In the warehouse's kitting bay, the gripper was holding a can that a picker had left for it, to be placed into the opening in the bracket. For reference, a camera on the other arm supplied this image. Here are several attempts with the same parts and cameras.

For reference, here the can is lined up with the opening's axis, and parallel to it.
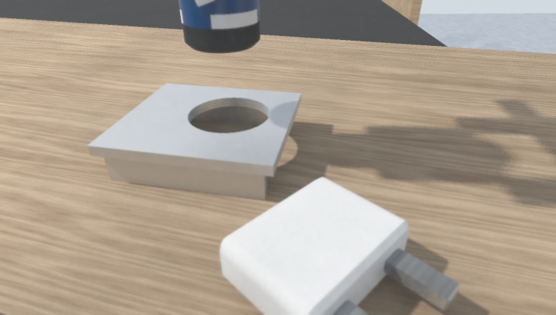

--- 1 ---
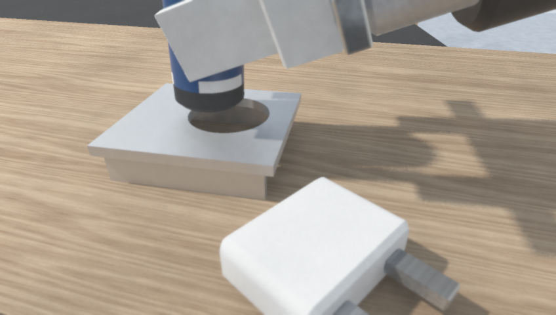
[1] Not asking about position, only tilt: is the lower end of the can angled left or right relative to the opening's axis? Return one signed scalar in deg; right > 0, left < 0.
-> -2
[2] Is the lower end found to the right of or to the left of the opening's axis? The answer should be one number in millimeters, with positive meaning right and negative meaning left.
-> -7
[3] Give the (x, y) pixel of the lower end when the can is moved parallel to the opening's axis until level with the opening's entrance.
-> [211, 112]
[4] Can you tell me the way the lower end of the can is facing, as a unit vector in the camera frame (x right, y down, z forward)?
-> [-0.04, 0.84, 0.54]

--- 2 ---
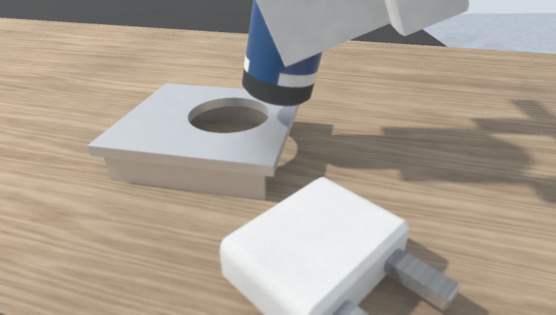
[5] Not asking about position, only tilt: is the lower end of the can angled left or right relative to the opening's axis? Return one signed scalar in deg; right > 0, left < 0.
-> -11
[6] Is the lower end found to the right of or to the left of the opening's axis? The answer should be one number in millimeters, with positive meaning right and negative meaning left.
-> 19
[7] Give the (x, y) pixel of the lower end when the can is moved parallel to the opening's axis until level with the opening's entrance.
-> [276, 115]
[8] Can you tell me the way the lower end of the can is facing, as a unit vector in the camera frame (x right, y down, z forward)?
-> [-0.19, 0.83, 0.53]

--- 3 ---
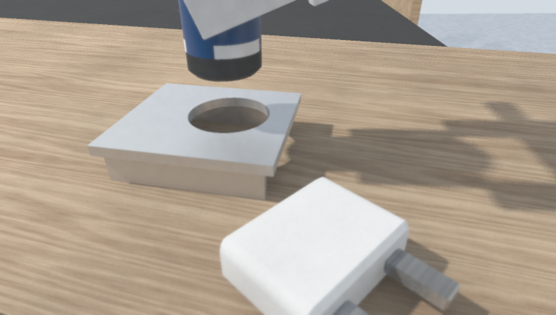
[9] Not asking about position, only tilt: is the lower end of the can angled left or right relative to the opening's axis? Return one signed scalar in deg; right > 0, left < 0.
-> 0
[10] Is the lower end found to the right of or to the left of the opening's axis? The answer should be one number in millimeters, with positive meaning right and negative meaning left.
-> 0
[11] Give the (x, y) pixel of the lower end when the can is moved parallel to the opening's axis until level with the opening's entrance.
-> [229, 116]
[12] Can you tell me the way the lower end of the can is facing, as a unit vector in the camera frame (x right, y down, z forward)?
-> [0.00, 0.84, 0.54]

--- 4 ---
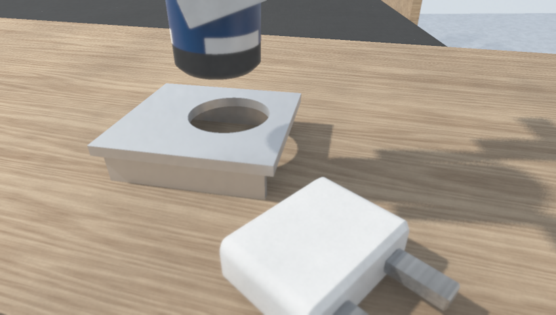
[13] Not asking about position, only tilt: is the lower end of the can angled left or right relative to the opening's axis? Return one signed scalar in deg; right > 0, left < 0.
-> -1
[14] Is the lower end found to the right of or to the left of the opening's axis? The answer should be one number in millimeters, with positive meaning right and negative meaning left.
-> -2
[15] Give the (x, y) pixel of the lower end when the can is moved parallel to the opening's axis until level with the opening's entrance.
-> [225, 137]
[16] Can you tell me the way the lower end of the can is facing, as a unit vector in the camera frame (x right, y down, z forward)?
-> [-0.02, 0.82, 0.57]

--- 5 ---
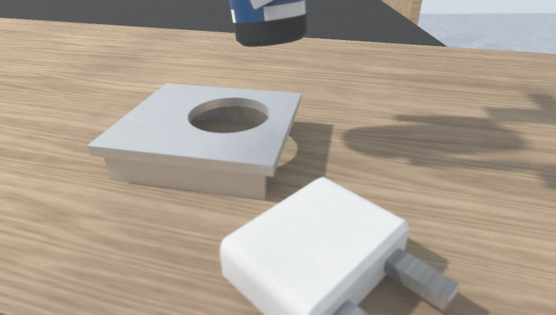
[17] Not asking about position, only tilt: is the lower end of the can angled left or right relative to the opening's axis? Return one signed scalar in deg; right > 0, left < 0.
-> 6
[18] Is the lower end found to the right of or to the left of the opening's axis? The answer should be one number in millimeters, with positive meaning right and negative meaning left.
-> 18
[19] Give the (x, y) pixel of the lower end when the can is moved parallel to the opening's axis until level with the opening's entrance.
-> [273, 107]
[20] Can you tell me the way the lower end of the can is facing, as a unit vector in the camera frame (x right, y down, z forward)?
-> [0.12, 0.90, 0.43]

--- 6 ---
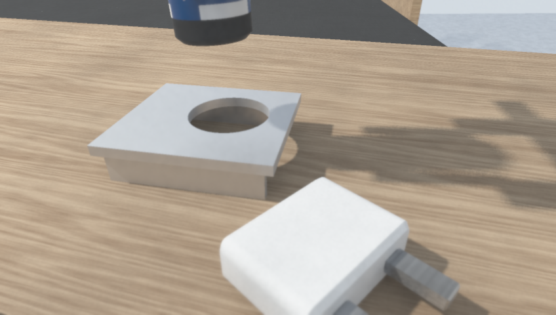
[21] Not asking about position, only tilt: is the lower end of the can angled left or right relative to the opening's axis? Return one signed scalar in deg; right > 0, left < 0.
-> 2
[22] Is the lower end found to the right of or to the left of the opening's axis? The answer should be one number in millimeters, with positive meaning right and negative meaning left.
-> -3
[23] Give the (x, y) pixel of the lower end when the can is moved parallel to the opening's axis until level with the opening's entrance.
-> [222, 116]
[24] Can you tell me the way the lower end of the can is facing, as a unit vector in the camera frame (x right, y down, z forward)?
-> [0.05, 0.86, 0.50]

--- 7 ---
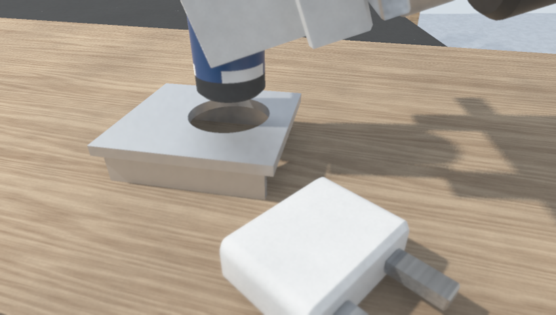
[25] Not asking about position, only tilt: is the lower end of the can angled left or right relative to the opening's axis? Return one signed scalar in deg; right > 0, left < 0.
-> 0
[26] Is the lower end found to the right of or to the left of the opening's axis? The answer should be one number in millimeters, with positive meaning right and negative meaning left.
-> 2
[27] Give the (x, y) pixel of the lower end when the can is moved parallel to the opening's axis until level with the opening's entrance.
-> [233, 110]
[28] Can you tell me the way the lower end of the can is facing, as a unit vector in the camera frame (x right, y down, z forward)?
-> [0.00, 0.84, 0.54]
